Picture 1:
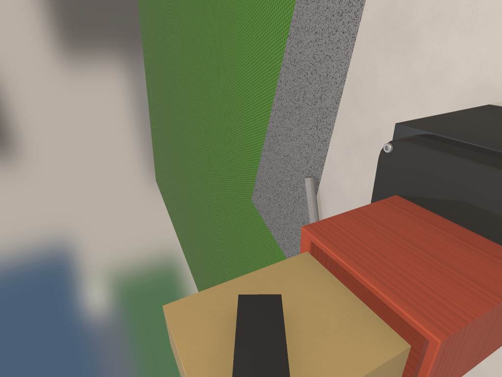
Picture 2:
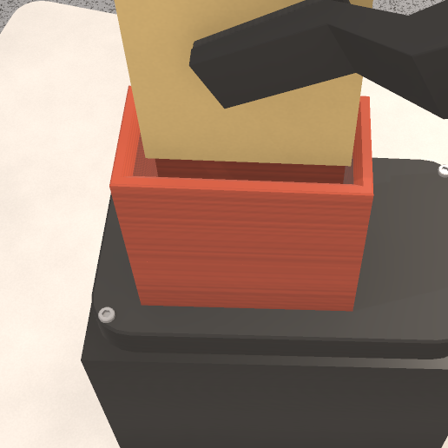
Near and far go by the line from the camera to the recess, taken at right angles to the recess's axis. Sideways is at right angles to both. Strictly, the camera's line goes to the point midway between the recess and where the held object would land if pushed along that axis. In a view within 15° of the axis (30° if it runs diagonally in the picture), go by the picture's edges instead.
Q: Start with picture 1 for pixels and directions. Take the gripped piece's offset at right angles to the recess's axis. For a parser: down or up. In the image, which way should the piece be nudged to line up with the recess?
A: up
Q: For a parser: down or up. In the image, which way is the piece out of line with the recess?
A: down
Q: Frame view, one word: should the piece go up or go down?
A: up
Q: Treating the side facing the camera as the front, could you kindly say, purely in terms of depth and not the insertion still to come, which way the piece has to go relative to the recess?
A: Toward the back
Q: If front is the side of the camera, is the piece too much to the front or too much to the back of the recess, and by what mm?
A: Too much to the front, 0.6 mm.
